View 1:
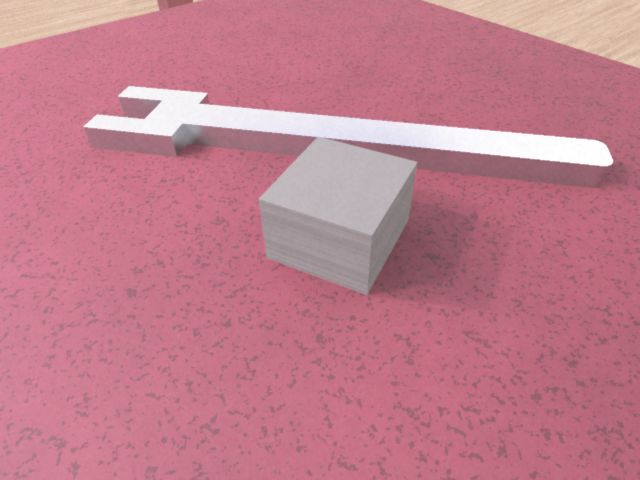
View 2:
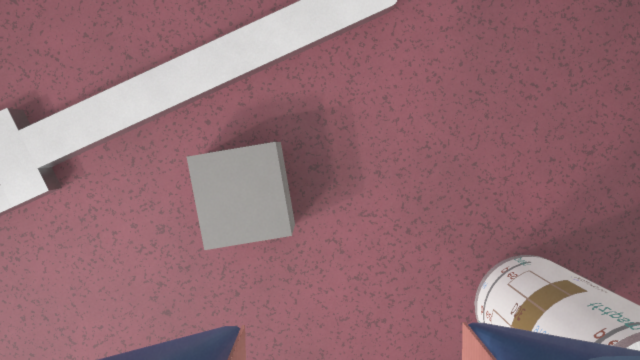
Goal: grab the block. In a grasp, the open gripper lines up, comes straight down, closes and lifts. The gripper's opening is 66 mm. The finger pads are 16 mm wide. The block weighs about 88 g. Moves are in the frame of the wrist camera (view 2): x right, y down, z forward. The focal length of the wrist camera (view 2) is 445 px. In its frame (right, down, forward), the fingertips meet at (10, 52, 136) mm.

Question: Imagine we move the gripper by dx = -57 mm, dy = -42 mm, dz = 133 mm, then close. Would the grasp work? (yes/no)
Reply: yes

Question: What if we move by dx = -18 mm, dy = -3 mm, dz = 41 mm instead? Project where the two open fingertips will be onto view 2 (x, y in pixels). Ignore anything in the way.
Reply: (217, 304) and (383, 302)

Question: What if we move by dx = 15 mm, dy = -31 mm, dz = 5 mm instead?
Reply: (296, 244) and (504, 242)

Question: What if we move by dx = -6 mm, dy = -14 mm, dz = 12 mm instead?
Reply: (234, 293) and (433, 290)

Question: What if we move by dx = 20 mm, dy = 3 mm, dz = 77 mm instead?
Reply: (314, 295) and (452, 293)

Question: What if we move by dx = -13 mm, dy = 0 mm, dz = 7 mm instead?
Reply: (209, 341) and (414, 338)
